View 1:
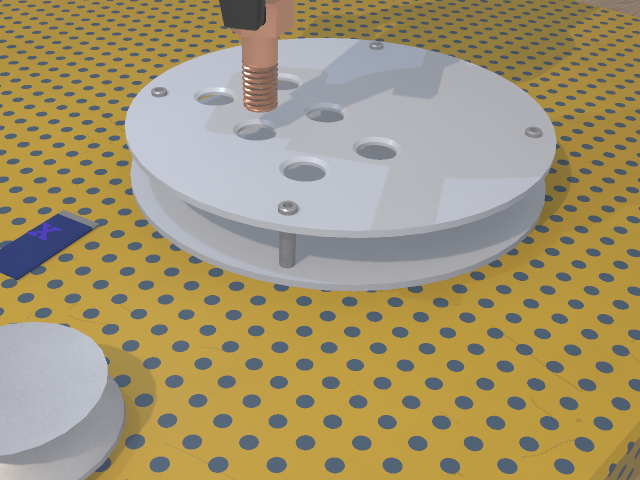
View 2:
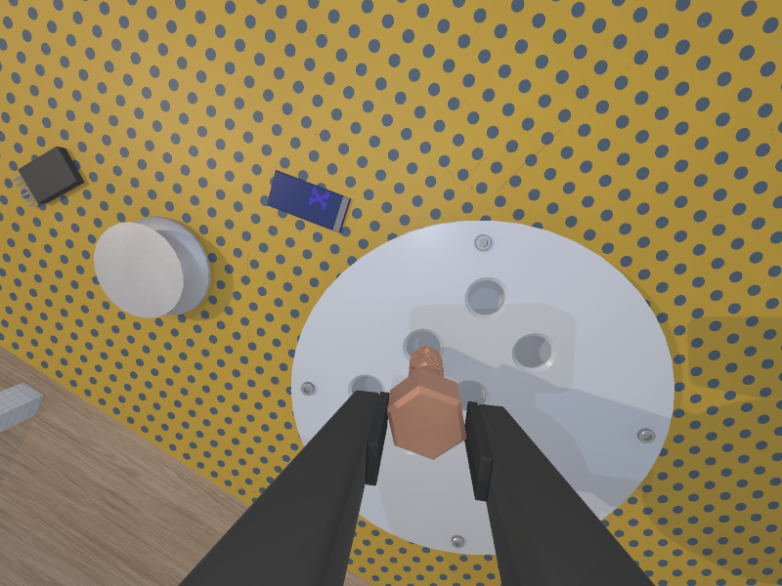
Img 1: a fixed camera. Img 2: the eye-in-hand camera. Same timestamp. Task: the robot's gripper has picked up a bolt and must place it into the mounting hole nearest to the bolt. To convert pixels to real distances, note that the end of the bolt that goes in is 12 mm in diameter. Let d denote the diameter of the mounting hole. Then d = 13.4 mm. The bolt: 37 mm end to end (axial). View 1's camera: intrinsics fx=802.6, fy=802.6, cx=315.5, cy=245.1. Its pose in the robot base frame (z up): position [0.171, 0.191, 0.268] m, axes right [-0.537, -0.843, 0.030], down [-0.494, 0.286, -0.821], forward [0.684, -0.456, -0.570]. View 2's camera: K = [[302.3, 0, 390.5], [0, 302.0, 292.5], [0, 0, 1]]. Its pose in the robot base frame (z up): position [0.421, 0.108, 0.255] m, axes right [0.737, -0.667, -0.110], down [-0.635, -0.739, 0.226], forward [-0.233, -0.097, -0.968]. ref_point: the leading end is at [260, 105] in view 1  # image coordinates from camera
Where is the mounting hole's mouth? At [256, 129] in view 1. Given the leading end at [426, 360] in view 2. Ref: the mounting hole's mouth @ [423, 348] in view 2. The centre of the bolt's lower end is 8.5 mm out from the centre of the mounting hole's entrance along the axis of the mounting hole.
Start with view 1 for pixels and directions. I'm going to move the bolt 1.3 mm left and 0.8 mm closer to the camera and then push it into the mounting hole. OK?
Yes. It's already straight, so go ahead.
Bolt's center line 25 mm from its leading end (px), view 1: [259, 33]
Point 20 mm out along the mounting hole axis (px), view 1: [256, 74]
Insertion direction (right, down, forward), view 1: [-0.03, 0.82, 0.57]
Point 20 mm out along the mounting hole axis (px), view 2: [422, 372]
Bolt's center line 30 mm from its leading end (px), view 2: [426, 409]
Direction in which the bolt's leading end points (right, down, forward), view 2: [0.11, -0.23, 0.97]
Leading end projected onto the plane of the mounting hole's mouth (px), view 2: [426, 351]
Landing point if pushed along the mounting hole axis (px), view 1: [260, 128]
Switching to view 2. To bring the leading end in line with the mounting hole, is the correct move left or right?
Left
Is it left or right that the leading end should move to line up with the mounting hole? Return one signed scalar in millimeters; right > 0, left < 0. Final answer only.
-1.1
